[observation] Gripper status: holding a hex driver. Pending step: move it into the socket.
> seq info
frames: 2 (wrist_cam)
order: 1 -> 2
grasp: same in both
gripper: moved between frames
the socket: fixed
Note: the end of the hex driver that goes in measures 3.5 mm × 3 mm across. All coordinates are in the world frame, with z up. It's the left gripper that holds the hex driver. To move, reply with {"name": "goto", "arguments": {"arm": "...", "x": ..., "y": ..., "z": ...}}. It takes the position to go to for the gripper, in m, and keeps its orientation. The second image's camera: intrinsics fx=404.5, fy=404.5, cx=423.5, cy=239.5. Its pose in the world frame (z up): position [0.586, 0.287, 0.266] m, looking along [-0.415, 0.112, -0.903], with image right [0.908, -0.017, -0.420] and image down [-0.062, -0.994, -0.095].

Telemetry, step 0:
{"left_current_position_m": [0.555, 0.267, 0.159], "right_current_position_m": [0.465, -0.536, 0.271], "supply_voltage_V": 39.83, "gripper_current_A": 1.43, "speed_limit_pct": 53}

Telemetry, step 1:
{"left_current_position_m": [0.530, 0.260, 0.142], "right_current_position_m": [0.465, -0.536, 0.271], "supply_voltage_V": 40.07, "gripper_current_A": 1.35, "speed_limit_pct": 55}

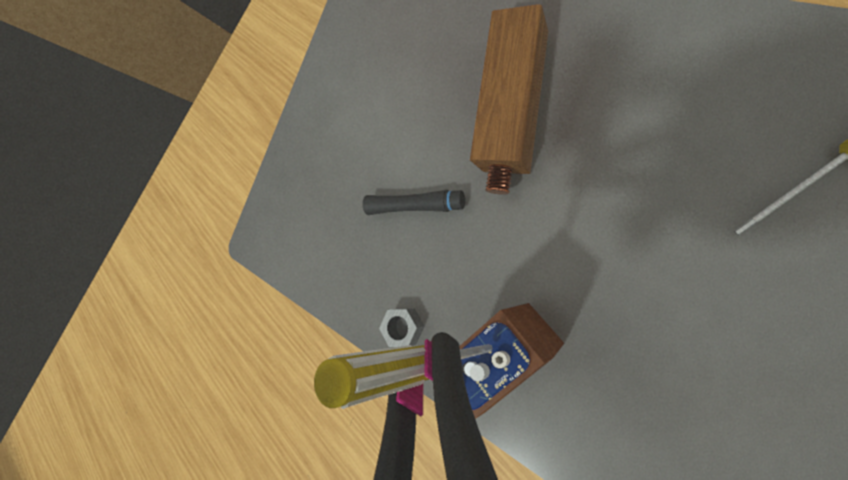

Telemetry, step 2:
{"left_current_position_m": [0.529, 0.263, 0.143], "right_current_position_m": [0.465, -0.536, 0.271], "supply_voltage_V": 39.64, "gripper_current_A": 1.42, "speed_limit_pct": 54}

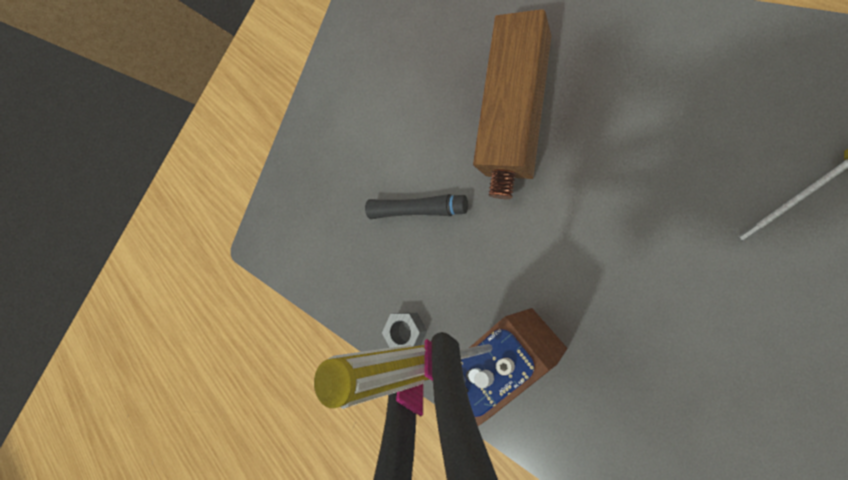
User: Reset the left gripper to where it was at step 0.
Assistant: {"name": "goto", "arguments": {"arm": "left", "x": 0.555, "y": 0.267, "z": 0.159}}
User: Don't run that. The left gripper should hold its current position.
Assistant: {"name": "goto", "arguments": {"arm": "left", "x": 0.529, "y": 0.263, "z": 0.143}}
